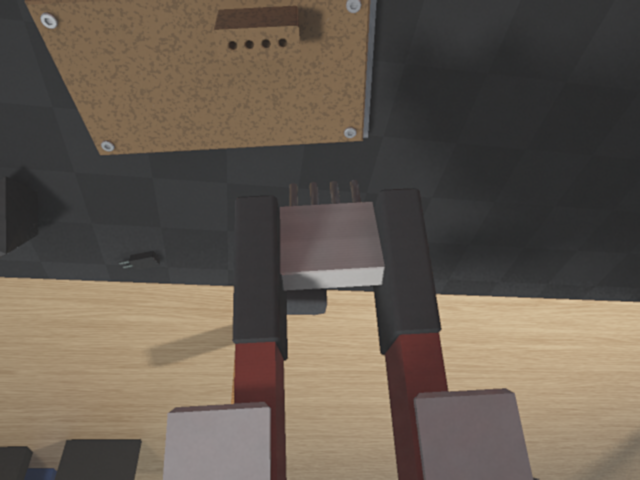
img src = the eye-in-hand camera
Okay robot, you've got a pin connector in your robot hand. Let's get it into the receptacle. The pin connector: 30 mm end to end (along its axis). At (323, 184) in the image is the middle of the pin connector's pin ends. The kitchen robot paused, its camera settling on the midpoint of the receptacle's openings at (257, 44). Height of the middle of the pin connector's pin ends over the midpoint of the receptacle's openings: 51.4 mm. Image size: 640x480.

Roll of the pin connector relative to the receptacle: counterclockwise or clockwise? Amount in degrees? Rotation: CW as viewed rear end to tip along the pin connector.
Clockwise, 1°
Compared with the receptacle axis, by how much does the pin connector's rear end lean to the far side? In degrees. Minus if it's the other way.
0
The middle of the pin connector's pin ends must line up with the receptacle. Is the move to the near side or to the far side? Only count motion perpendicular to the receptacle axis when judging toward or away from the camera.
Near side
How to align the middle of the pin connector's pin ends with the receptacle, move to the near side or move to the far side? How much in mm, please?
Near side, 10.6 mm
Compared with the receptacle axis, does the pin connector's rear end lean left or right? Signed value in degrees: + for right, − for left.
0
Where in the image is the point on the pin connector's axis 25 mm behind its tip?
(331, 262)
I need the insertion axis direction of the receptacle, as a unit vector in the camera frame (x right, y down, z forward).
[-0.05, -0.75, 0.65]
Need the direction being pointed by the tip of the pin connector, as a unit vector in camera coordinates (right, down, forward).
[-0.06, -0.75, 0.66]
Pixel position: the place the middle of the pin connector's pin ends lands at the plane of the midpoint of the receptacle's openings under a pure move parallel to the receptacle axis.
(314, 77)
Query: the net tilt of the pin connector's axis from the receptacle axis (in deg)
0°
